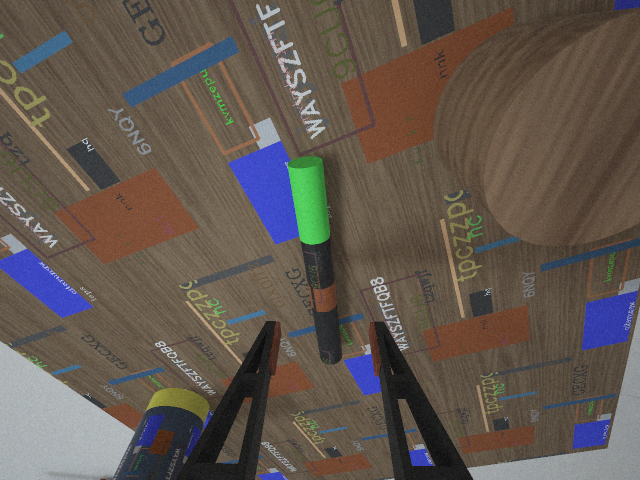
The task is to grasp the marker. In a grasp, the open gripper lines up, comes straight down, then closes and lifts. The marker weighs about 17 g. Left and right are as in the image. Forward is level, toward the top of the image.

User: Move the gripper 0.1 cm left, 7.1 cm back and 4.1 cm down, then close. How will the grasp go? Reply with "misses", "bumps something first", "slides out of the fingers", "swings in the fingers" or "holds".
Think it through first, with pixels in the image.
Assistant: Open fingertips: [294, 349] and [352, 350]
Their height above the table: 0.6 cm
Way in: clear.
The fingers overlap it by 1.0 cm from their tips.
Width at the pads: 1.5 cm
Once gripped, the pads press on it head-on.
Weight: about 17 g
Center of mass: [320, 278], 6.8 cm horizontally from the middle of where it's gripped
The pads can hold that.
Answer: holds

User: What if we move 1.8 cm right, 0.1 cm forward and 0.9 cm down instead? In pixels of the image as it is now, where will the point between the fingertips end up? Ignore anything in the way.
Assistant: [361, 311]

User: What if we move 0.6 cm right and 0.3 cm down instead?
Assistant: [337, 322]

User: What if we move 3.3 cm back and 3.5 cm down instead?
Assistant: [324, 320]

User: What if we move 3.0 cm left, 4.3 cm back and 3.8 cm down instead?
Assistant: [278, 326]

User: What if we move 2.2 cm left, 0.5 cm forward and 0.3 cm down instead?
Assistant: [277, 314]

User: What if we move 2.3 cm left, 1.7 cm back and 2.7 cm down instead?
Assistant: [284, 310]

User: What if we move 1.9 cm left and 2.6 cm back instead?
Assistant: [287, 361]

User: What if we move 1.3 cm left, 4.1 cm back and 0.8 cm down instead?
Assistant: [300, 366]
